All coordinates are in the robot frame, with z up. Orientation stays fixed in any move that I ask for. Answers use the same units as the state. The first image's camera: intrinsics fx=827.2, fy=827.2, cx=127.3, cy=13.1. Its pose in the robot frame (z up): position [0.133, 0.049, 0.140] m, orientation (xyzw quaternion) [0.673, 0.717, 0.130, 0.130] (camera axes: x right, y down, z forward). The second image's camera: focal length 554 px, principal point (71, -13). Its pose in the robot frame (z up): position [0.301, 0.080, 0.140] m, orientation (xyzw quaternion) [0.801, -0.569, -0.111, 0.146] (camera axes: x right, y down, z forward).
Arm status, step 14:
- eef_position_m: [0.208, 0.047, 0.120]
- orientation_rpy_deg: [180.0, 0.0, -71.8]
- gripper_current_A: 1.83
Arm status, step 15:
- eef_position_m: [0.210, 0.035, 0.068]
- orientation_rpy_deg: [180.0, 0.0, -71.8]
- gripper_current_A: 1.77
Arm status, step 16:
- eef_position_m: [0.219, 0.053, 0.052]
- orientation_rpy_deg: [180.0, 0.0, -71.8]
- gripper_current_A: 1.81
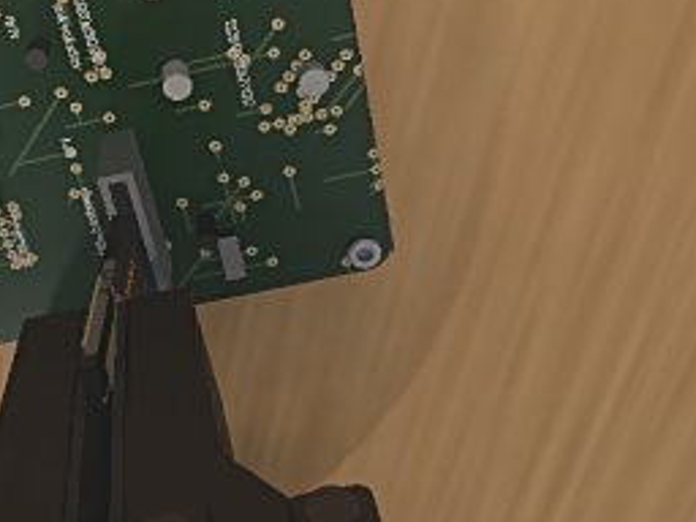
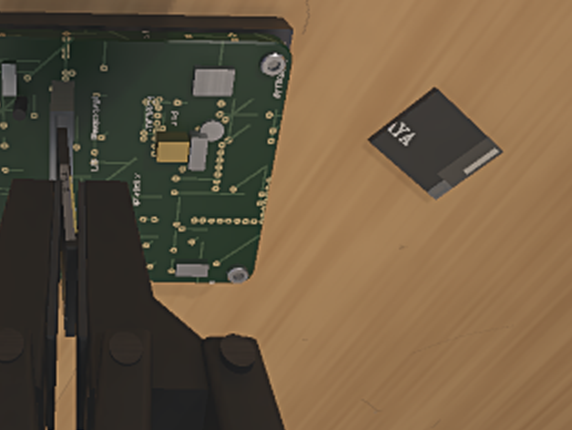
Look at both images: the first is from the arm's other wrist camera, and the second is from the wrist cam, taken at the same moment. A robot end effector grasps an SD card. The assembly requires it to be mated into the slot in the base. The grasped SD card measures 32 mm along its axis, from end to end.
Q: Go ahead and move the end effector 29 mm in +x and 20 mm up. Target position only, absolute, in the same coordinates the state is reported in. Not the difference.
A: [0.248, 0.053, 0.072]

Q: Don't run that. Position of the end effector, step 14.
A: [0.208, 0.047, 0.120]

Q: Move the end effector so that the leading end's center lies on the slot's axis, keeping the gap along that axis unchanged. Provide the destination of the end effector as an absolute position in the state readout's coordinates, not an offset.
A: [0.217, 0.053, 0.052]
